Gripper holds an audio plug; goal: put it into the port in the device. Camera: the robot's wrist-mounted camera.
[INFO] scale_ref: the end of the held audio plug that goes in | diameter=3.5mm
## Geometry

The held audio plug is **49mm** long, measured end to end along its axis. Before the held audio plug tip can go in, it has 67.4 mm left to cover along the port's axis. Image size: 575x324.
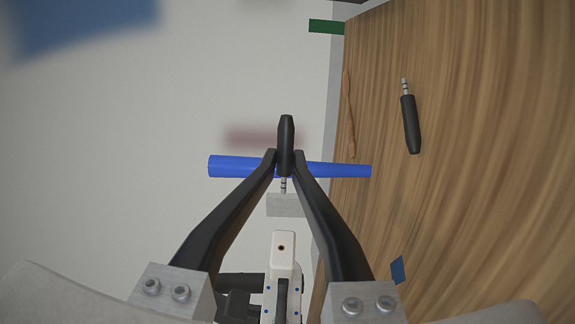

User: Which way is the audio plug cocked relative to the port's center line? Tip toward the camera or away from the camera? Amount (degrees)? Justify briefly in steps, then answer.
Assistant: Tip at (283, 193)
30 mm back along its center line: (285, 148)
If it were straight, that would be at (284, 155)
The difference has a component of 8.7 px away from the camera
At about 1.09 px/mm, that's 8.7 / 1.09 = 8.0 mm
Its back end leans asin(8.0 / 30) = 15° that way, so its tip points toward the camera
Final answer: 15° toward
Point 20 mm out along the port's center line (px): (281, 234)
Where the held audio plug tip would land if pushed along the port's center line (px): (281, 247)
